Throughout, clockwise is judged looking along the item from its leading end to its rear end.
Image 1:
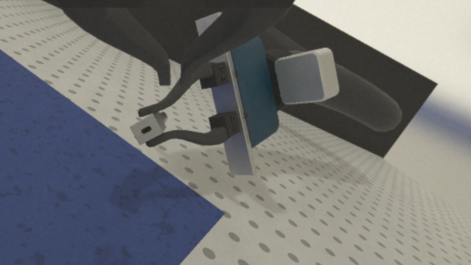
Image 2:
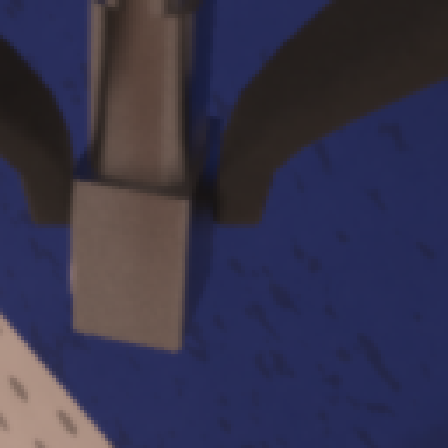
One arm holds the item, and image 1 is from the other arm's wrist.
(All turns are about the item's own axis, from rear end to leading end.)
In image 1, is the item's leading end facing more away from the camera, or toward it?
Toward
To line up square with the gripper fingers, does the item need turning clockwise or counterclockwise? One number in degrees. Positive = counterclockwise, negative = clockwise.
-15
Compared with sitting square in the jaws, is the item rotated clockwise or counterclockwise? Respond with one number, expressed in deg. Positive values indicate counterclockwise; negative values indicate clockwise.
15
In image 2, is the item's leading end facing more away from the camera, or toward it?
Away
